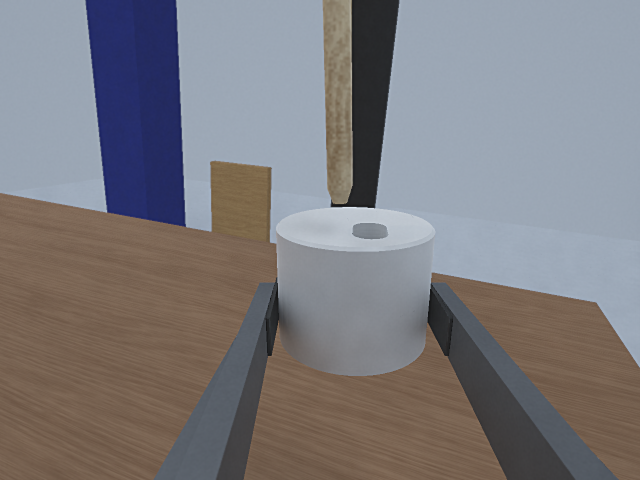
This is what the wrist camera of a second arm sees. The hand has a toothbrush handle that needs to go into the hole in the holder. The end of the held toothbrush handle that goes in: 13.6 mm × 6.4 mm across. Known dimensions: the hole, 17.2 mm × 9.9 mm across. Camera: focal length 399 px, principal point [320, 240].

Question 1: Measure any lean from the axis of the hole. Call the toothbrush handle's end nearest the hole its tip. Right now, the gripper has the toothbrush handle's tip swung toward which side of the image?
Right

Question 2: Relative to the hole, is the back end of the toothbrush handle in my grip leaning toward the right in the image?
No

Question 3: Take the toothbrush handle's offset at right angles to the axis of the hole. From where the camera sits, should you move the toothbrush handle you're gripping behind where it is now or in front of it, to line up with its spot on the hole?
Behind

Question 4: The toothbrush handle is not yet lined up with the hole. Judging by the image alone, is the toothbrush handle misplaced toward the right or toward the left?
Toward the left

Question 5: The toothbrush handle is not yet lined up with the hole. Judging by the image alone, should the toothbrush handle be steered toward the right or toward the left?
Toward the right

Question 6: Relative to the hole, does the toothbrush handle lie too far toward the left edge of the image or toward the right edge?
It lies too far toward the left edge.
